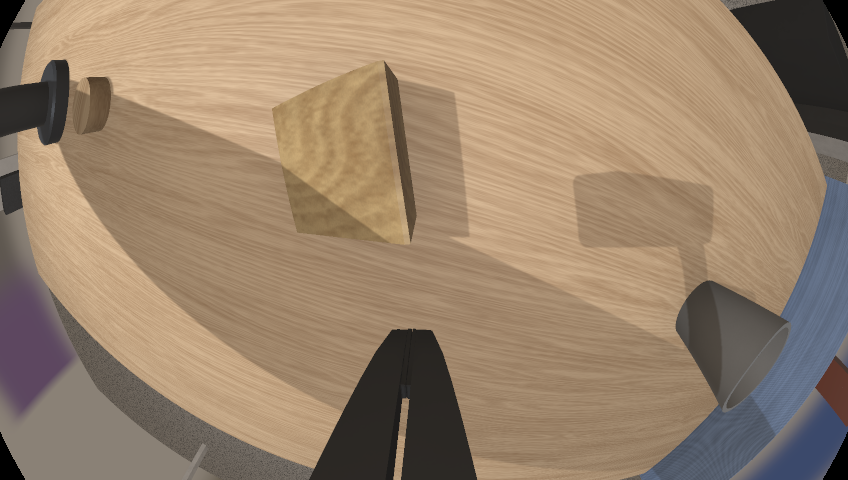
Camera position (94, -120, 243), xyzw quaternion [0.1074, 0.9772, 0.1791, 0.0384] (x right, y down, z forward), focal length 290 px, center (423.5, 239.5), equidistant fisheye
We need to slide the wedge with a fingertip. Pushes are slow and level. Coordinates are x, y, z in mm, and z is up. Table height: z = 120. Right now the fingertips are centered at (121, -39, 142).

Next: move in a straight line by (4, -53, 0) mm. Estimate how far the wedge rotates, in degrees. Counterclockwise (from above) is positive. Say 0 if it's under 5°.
0
